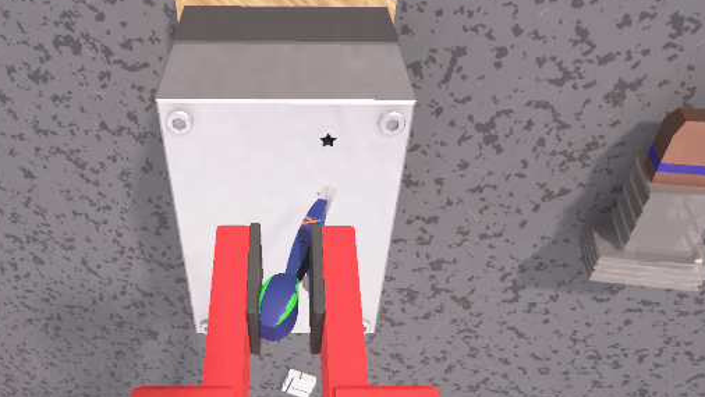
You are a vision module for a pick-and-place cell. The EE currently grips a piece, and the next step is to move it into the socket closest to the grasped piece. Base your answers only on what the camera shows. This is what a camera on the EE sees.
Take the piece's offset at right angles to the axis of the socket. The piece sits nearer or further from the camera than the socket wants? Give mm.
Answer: Further, 3 mm.
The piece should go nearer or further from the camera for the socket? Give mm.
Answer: Nearer, 3 mm.
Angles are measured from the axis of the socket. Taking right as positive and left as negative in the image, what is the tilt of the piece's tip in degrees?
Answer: 18°
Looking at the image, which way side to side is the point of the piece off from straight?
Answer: Right
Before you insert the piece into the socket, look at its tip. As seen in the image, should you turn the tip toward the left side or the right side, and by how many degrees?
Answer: The left side, 18 degrees
